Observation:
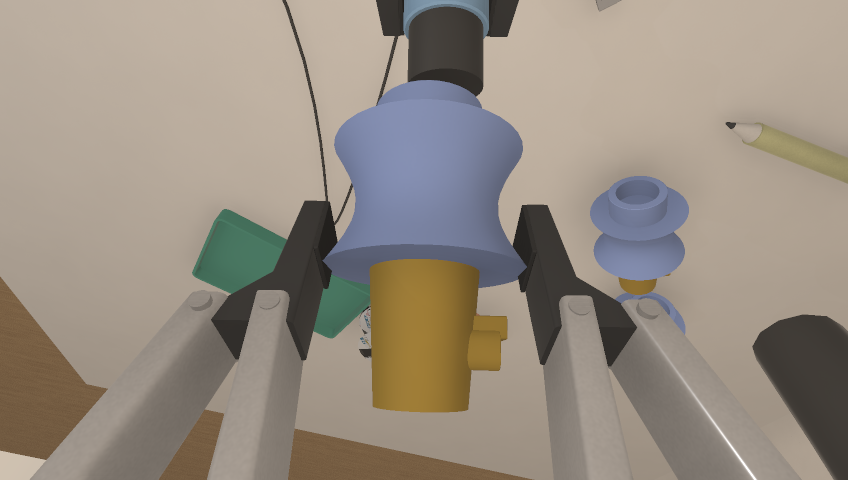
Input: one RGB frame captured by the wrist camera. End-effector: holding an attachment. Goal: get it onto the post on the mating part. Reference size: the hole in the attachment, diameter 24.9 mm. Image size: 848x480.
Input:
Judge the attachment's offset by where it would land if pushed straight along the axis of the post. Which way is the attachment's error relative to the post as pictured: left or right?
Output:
Left

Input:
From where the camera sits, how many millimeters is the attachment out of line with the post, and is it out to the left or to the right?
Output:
5.0 mm, to the left

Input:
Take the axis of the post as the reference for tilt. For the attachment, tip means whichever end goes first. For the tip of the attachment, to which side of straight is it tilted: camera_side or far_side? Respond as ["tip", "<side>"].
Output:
["tip", "far_side"]

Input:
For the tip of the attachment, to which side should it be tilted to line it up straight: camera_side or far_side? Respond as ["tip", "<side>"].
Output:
["tip", "camera_side"]

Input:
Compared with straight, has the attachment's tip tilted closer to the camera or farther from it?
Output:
Farther from the camera.
